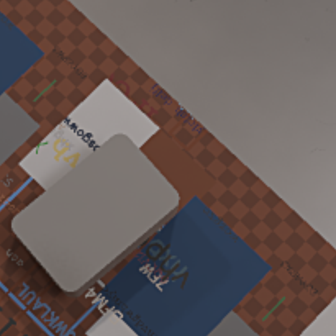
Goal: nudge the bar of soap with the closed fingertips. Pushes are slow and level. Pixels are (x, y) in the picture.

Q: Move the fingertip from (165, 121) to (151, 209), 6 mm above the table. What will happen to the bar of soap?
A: It slides, and turns clockwise by about 25° (seen from above).
